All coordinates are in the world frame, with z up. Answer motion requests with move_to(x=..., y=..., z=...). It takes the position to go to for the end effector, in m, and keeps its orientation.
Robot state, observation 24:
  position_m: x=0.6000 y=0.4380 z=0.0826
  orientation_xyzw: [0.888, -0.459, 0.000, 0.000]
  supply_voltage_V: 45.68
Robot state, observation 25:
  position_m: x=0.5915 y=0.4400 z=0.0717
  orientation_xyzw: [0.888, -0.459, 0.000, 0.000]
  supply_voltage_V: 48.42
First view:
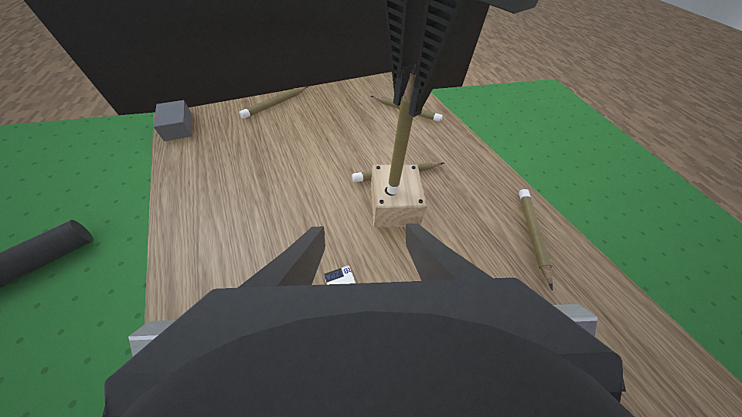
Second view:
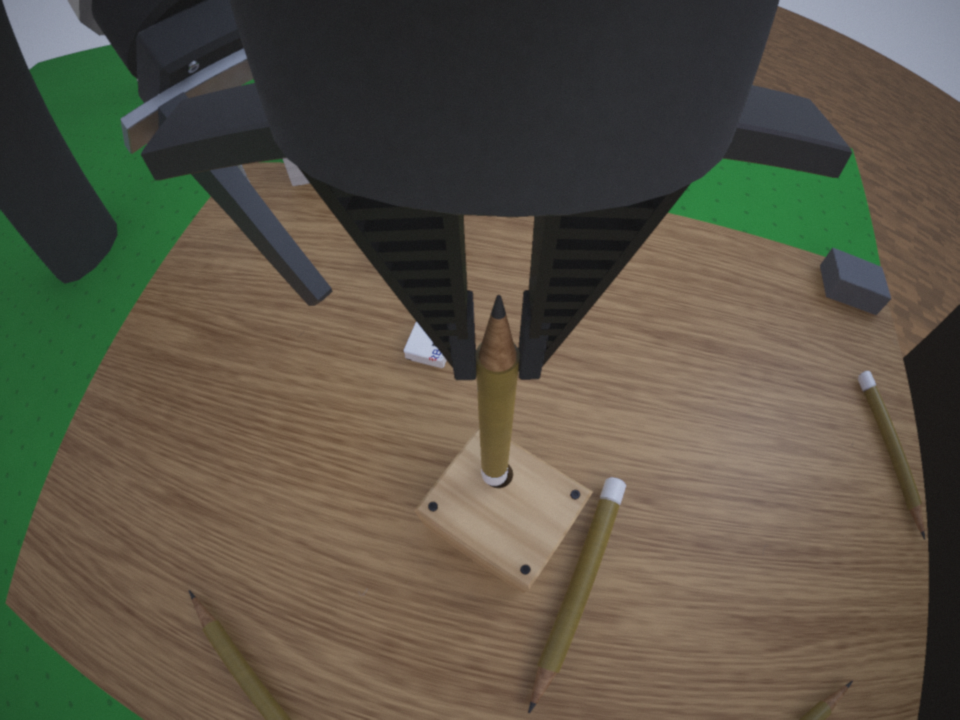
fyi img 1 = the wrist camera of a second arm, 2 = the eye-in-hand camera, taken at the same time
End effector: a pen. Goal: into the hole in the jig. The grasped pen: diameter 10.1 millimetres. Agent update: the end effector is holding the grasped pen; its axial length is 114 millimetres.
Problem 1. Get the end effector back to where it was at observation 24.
move_to(x=0.6000, y=0.4380, z=0.0826)
